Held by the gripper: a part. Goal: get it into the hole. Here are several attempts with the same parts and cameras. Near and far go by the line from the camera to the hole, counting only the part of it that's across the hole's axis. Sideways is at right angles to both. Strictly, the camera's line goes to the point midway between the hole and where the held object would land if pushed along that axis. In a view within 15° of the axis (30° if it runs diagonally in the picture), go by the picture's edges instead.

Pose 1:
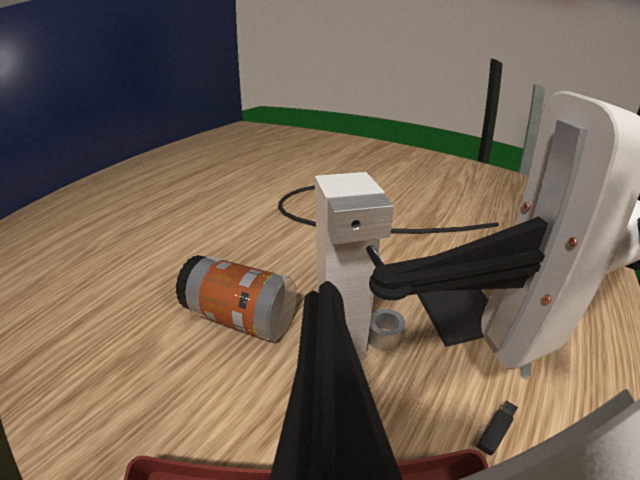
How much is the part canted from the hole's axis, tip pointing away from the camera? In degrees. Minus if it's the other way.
0
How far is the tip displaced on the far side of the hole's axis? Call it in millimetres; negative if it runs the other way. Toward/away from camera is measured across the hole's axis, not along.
0.0
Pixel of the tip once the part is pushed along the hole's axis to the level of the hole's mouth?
(355, 224)
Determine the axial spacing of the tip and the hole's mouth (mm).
21.6 mm

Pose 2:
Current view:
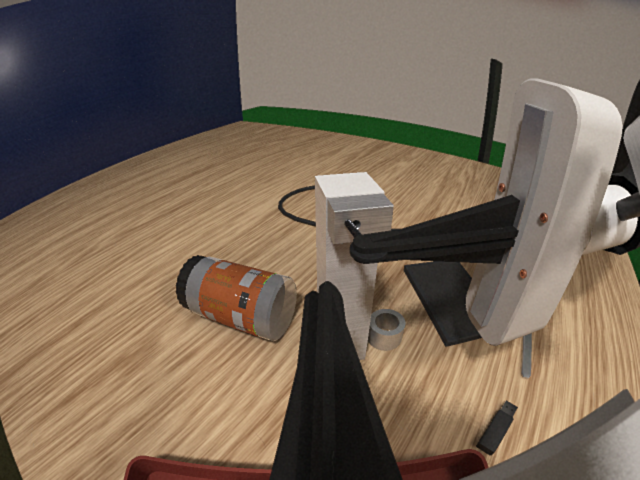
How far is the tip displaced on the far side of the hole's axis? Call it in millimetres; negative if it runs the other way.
-3.7
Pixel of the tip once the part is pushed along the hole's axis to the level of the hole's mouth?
(347, 222)
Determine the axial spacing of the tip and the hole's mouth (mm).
0.3 mm

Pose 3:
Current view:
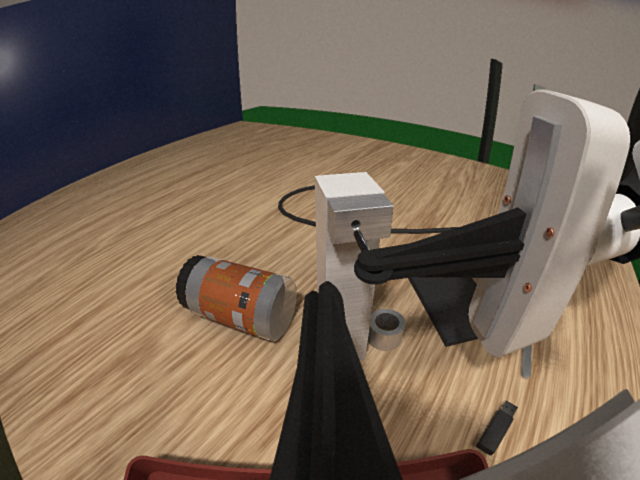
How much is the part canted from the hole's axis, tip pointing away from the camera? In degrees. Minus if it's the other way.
-5
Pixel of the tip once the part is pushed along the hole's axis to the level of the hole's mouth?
(352, 225)
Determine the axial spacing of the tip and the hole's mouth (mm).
7.8 mm

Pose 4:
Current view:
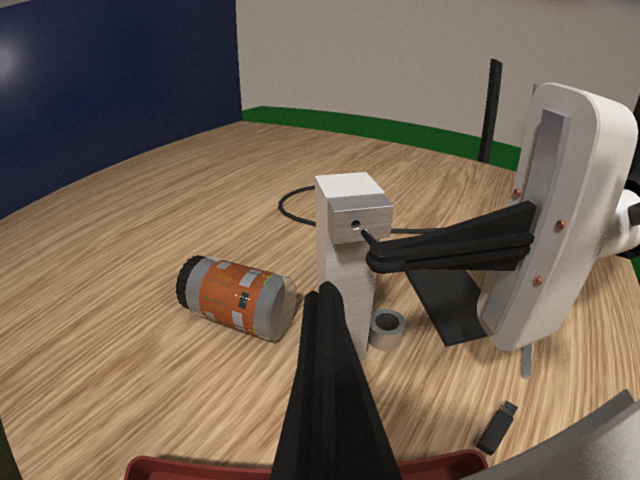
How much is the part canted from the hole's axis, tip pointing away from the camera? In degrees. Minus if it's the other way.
2
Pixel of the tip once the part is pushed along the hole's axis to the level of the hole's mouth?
(358, 223)
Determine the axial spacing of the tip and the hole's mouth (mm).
8.6 mm

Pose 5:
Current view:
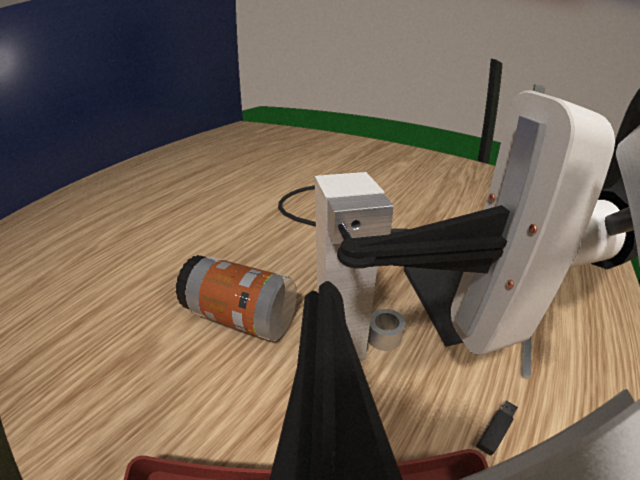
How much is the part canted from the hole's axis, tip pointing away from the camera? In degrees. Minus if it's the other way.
0
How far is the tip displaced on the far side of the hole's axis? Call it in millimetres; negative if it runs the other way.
-4.3
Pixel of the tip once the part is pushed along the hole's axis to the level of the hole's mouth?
(340, 225)
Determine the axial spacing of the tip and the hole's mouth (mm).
1.1 mm

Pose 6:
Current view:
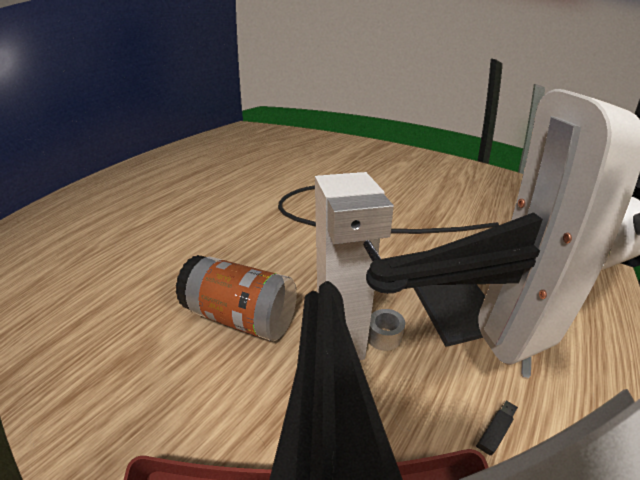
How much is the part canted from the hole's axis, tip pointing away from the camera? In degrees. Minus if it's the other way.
0
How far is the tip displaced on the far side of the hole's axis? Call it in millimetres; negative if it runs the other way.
0.0
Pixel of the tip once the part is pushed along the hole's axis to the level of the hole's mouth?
(355, 224)
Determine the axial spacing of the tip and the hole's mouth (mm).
17.7 mm

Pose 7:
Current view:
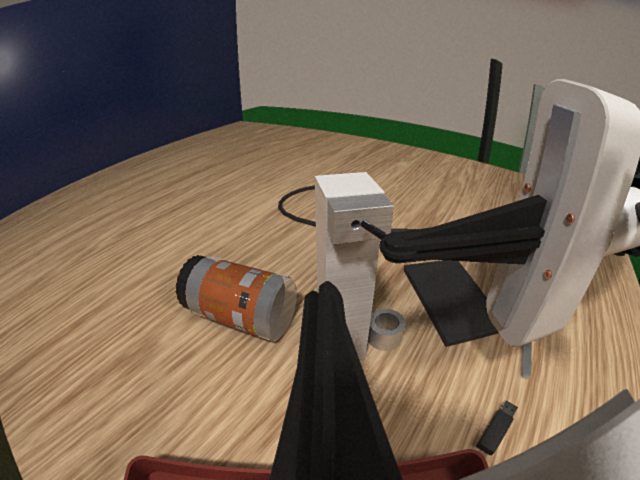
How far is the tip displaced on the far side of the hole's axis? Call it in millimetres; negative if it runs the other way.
-2.8
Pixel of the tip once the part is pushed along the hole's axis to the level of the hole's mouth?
(359, 217)
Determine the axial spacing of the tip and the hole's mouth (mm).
6.5 mm

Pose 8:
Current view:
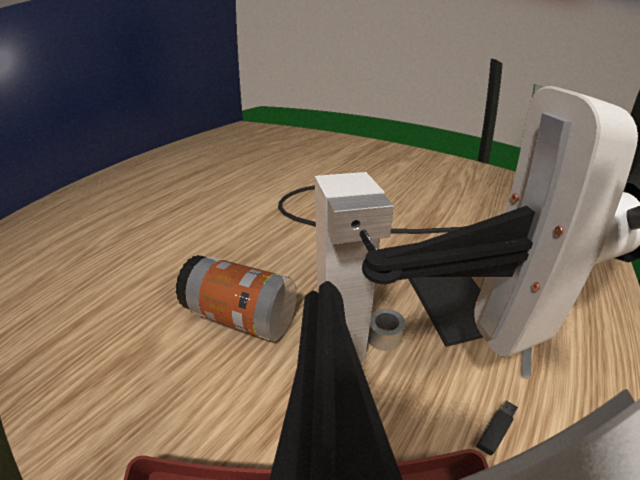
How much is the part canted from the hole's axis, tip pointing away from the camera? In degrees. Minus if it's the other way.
-4
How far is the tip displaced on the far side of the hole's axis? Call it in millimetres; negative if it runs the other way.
-1.9
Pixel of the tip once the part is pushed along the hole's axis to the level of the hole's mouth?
(355, 221)
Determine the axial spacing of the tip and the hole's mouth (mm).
11.6 mm
